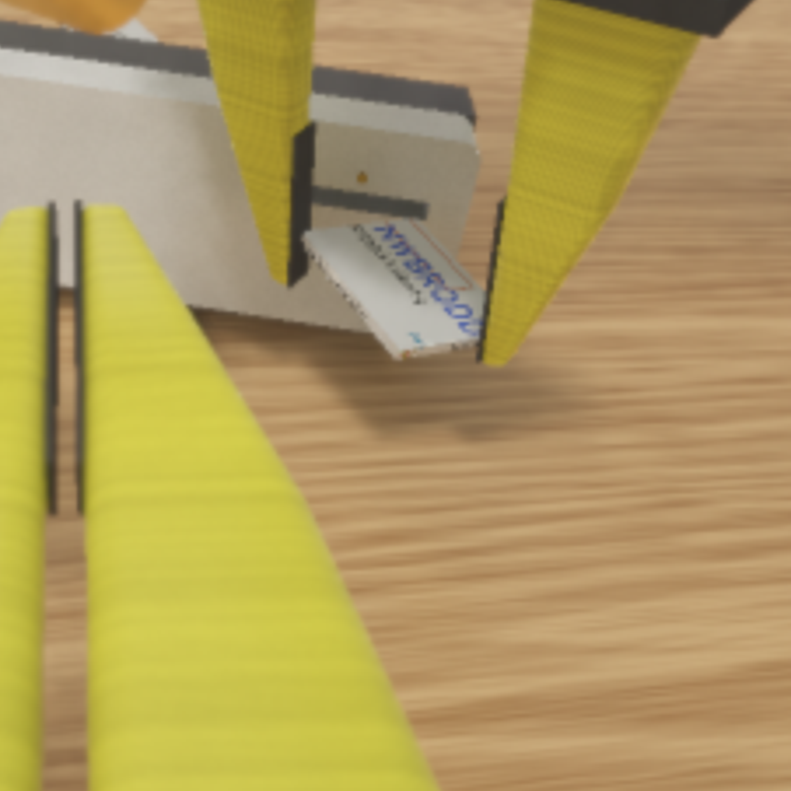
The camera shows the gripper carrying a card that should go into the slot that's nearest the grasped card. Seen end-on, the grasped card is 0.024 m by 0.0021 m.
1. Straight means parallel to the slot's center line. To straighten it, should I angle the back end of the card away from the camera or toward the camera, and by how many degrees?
Toward the camera, 22 degrees

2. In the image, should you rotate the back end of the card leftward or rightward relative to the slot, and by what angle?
Leftward, 27°

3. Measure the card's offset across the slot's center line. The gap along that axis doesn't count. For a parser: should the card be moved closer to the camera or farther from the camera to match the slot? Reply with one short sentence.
It should be moved closer to the camera.
